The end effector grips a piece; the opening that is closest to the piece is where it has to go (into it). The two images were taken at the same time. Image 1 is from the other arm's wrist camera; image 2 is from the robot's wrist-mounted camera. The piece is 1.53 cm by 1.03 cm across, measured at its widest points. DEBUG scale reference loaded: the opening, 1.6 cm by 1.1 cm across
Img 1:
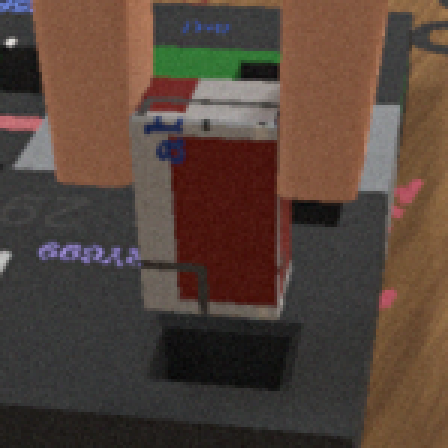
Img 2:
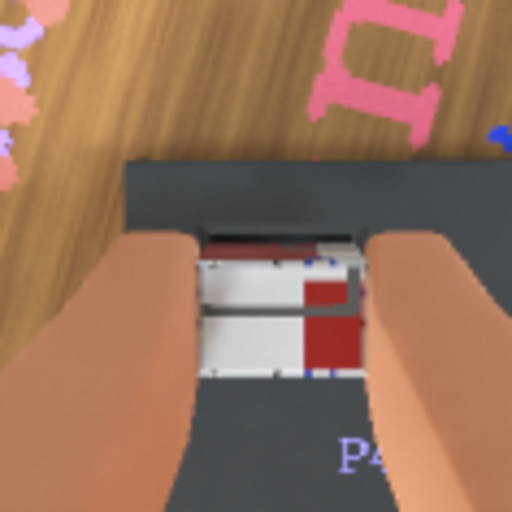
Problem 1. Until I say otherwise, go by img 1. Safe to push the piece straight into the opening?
Yes. It's lined up and straight, so push it straight in.
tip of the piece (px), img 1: [219, 290]
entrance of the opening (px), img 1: [219, 349]
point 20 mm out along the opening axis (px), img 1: [213, 207]
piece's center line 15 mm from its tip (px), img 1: [214, 178]
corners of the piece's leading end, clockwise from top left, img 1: [166, 263], [286, 272], [275, 319], [148, 309]
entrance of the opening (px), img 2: [283, 286]
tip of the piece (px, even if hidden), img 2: [280, 293]
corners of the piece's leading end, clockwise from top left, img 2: [210, 248], [350, 247], [350, 338], [210, 338]
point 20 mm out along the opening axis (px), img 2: [283, 304]
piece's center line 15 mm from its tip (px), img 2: [281, 308]
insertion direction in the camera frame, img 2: [0.00, 0.04, 1.00]
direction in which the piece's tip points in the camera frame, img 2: [-0.01, 0.05, 1.00]
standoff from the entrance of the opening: 9 mm
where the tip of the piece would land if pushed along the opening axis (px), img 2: [280, 285]
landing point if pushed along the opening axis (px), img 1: [221, 350]
